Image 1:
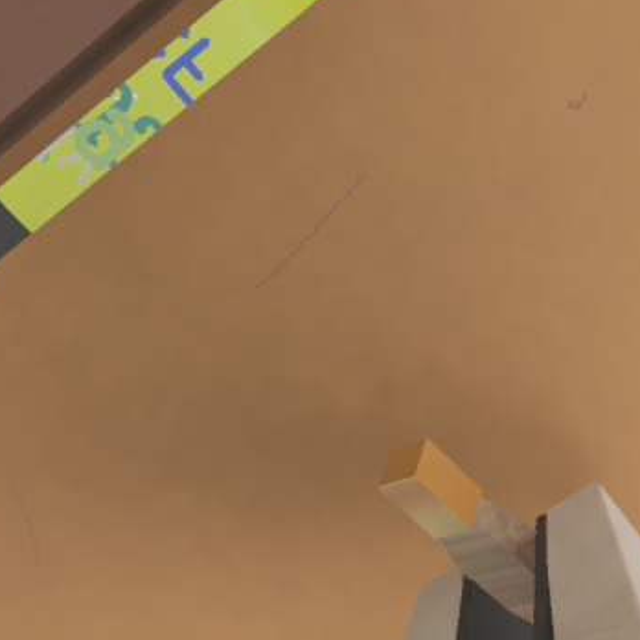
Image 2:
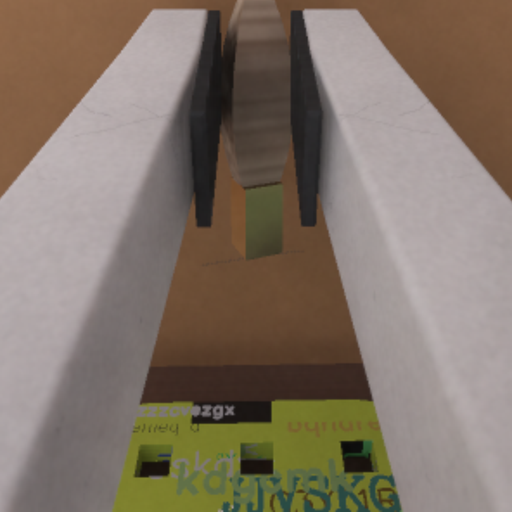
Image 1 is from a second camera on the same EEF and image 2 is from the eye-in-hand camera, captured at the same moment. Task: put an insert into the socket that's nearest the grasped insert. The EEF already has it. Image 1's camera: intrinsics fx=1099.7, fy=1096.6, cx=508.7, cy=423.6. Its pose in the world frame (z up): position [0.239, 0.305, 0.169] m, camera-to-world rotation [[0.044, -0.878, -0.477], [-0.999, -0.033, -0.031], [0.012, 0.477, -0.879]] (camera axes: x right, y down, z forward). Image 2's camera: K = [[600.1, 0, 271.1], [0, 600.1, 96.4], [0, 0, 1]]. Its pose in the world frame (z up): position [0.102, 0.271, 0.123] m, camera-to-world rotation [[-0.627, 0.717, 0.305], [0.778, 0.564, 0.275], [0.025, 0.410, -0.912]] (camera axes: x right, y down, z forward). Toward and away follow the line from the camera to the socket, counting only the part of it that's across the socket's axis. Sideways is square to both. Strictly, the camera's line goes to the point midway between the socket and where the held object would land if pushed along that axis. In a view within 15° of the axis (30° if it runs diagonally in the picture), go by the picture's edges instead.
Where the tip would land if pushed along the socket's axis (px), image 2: (257,448)
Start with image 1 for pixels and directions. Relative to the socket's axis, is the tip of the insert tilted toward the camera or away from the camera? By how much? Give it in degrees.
Toward, 10.5°
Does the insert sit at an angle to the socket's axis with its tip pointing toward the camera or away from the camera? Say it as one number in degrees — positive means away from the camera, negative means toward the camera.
-10.5
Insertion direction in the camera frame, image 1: [-0.59, -0.71, -0.39]
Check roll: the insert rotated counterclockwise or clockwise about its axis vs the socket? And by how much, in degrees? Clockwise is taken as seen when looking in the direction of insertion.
Counterclockwise, 22.7°
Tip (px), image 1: (402,462)
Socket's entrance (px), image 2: (256,458)
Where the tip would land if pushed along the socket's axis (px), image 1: (124,155)
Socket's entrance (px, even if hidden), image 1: (119,159)
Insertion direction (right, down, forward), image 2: [-0.01, 0.91, 0.41]
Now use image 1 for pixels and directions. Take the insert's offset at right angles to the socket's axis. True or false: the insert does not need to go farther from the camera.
True
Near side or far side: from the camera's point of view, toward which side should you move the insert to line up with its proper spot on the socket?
Near side
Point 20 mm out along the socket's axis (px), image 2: (256,393)
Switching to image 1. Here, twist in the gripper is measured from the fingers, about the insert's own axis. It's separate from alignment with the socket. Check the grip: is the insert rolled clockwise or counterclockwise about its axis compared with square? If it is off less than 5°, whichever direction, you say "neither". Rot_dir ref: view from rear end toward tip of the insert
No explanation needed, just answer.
Counterclockwise
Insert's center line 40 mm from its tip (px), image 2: (255,34)
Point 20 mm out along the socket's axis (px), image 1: (231,282)
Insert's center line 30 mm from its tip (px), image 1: (520,571)
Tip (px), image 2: (256,248)
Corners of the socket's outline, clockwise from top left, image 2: (240,442), (273,442), (274,474), (239,475)
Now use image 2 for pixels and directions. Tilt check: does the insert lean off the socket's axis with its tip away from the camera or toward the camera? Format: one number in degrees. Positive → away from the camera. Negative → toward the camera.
-11.4
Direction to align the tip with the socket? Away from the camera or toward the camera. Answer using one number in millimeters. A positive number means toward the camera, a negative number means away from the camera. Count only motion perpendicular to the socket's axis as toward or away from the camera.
2
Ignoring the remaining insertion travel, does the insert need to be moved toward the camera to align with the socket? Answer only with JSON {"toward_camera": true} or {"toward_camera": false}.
{"toward_camera": true}
